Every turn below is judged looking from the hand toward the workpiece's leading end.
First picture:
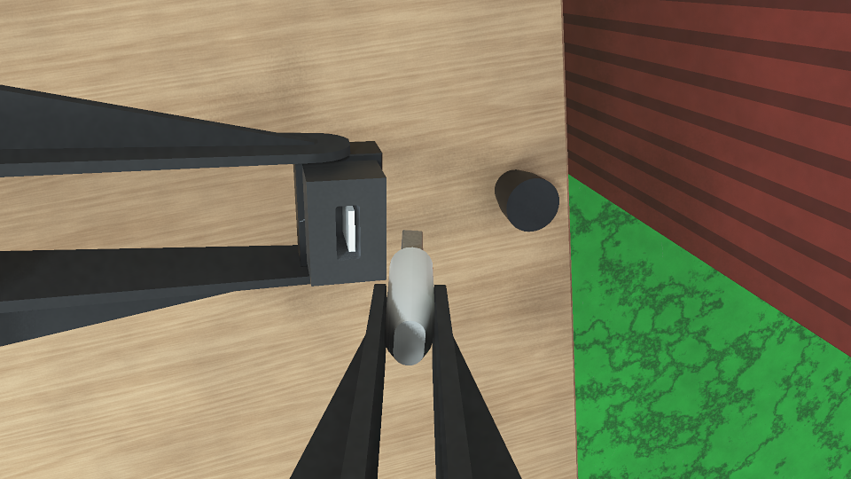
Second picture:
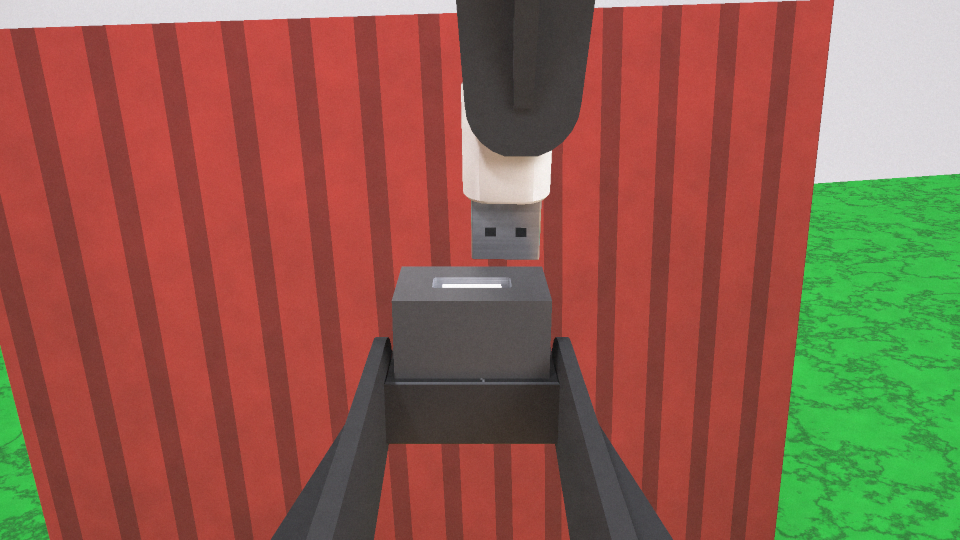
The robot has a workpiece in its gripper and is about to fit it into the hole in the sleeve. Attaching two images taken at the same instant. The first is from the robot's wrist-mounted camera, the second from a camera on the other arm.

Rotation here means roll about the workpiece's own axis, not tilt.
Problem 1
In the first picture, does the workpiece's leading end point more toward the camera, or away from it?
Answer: away
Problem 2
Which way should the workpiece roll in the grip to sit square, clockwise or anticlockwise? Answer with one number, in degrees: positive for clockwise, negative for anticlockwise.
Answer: -3
